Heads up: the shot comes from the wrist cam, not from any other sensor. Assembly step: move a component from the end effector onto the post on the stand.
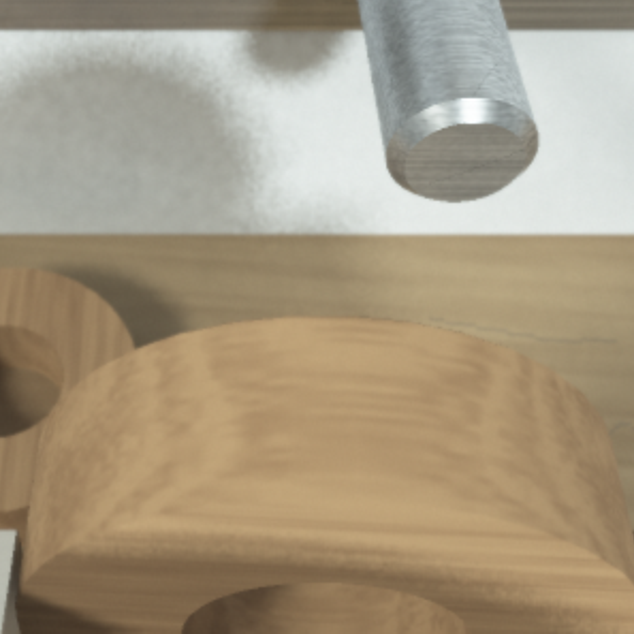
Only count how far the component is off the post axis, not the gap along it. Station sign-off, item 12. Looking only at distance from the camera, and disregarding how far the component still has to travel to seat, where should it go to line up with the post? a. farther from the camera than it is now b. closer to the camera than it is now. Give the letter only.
a
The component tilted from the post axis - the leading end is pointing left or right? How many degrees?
Right, 3.0°
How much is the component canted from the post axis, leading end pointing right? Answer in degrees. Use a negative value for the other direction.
3.0
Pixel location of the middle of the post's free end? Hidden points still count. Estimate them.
x=464, y=163
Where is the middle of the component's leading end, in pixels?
x=318, y=473
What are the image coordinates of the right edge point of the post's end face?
x=525, y=154
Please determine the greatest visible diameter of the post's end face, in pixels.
123 px
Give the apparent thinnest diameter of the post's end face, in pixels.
78 px
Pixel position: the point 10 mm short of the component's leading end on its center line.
x=322, y=584
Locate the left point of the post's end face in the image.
x=404, y=173
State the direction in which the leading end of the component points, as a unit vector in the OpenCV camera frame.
[0.05, -0.72, 0.69]
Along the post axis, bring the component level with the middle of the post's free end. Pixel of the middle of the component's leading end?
x=288, y=140
